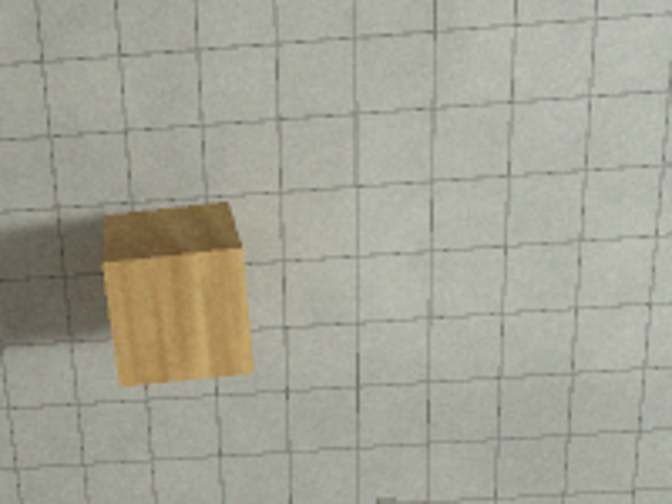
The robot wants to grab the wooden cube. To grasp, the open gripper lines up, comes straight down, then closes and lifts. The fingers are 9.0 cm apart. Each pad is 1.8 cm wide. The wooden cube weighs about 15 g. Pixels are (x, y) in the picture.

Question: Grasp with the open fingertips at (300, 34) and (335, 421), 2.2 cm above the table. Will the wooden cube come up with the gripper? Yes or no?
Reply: No
